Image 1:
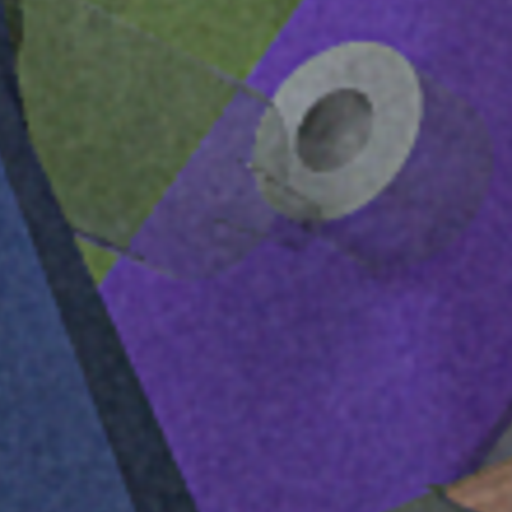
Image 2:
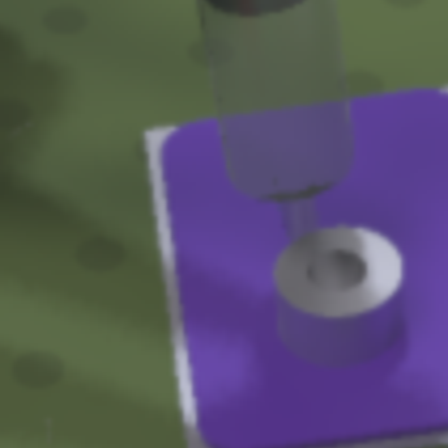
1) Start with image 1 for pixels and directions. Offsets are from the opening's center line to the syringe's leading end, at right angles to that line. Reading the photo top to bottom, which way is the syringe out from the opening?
Toward the bottom

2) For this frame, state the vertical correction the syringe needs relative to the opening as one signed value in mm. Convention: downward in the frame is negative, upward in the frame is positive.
+8.3 mm

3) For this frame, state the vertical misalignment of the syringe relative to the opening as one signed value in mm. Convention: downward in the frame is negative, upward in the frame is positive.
-8.3 mm

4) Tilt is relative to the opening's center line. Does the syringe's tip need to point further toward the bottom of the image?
Yes

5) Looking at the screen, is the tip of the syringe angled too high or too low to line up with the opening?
Too high

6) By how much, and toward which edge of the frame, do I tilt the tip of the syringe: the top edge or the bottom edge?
6° toward the bottom edge

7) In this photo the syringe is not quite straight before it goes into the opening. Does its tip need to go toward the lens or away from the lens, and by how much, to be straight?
Toward the lens, 4°

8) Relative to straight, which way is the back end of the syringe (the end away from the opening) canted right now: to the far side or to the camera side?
Camera side

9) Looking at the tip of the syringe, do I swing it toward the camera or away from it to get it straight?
Toward

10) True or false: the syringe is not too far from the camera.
True
